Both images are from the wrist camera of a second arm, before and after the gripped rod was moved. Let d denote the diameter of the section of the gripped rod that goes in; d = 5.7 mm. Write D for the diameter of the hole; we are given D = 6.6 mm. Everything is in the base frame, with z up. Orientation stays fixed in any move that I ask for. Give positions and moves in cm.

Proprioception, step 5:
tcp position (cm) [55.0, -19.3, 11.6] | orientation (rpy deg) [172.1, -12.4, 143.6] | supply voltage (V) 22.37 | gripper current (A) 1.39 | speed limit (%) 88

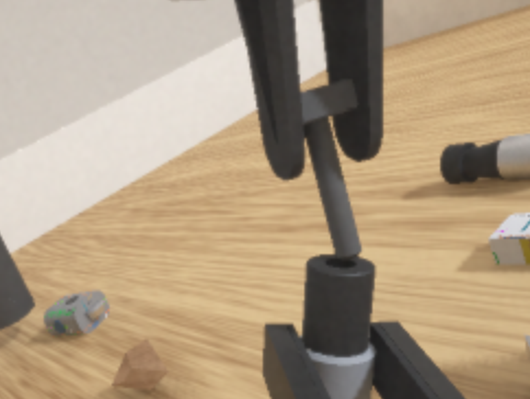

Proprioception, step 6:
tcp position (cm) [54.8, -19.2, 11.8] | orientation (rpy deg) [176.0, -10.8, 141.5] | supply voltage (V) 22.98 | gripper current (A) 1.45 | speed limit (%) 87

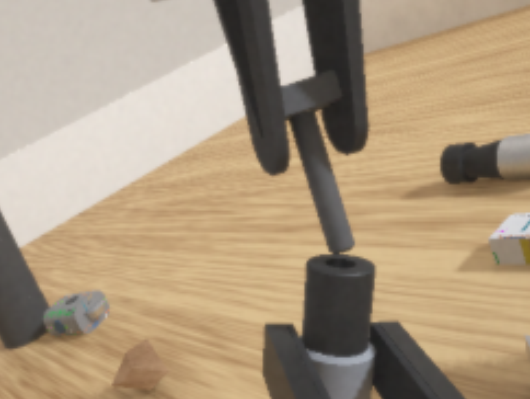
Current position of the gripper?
[54.8, -19.2, 11.8]
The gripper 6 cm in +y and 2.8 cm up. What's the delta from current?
[0.0, 6.0, 2.8]
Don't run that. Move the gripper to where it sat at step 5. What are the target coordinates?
[55.0, -19.3, 11.6]
